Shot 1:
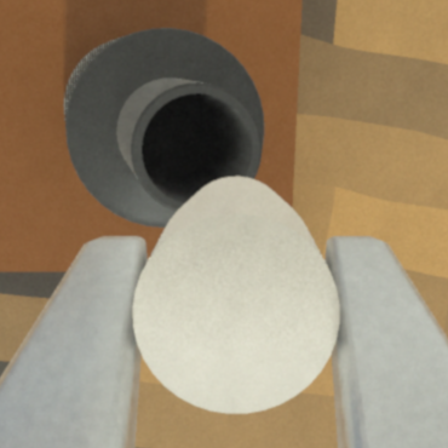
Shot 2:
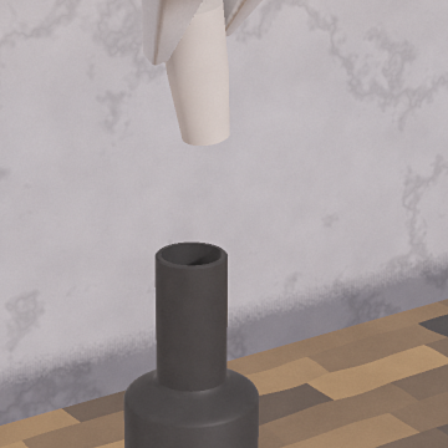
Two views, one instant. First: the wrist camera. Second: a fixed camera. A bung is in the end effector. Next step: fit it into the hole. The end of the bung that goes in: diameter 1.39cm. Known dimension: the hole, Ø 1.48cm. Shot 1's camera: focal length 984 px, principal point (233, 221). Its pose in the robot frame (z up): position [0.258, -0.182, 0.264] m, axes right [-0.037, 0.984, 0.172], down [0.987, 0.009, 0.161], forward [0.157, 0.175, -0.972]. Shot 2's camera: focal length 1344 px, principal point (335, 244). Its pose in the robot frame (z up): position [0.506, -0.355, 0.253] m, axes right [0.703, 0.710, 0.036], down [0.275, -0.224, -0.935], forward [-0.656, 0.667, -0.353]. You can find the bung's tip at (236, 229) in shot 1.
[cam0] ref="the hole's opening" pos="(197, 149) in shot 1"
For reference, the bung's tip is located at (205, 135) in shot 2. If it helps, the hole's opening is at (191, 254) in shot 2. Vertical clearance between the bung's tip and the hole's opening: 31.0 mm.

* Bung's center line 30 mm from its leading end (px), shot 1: (236, 309)
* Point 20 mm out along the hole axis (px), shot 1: (221, 165)
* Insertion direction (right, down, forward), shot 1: [-0.17, -0.16, 0.97]
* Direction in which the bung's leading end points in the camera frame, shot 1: [0.00, -0.18, 0.98]
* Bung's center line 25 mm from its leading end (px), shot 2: (193, 32)
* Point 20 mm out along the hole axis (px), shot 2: (191, 175)
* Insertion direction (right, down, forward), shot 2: [-0.04, 0.93, 0.35]
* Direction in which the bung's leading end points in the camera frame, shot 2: [0.07, 0.87, 0.48]
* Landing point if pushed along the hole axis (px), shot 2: (205, 260)
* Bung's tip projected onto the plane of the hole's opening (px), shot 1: (195, 190)
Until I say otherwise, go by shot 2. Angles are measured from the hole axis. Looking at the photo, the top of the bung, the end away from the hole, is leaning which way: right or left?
left
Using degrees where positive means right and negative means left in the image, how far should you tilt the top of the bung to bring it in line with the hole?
7°
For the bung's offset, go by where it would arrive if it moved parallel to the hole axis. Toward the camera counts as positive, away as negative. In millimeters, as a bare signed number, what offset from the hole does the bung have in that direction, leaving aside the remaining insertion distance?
4.3
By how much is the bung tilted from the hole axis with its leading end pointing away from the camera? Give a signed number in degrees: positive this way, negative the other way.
8
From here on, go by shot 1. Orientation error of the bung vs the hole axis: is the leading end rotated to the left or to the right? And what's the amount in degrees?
Right, 10°
